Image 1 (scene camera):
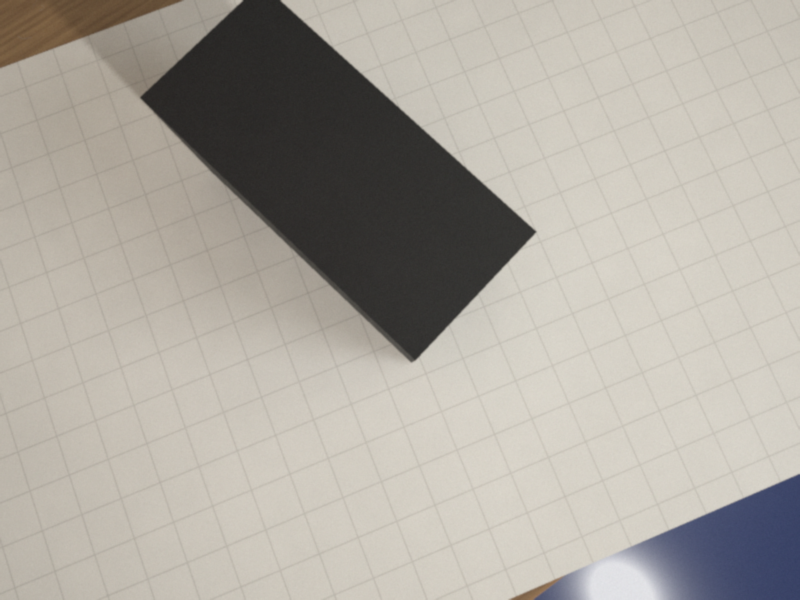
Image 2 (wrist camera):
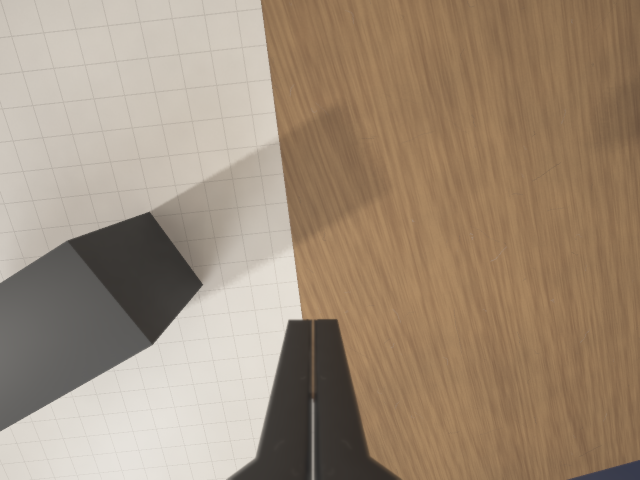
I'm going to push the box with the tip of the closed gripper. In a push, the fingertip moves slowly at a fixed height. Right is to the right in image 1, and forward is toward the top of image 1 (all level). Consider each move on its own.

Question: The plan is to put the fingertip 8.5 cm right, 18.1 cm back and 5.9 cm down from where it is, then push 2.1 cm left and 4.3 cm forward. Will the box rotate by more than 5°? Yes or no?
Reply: No

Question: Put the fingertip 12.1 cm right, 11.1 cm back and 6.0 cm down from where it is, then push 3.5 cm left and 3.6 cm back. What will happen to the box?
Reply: It slides, and turns clockwise by about 30° (seen from above).

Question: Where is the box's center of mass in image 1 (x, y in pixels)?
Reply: (345, 196)

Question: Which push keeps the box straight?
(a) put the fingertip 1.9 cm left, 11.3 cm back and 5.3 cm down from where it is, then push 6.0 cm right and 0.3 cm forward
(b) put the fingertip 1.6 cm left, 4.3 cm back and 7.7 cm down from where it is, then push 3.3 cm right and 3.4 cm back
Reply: (b)

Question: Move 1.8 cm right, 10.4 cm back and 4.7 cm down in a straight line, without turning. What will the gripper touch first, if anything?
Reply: The box

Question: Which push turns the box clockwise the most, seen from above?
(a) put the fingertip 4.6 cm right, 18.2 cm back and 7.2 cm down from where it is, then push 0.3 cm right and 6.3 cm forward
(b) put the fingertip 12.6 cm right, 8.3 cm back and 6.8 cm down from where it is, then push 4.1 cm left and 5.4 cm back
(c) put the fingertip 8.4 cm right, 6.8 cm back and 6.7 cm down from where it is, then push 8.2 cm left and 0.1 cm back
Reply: (b)
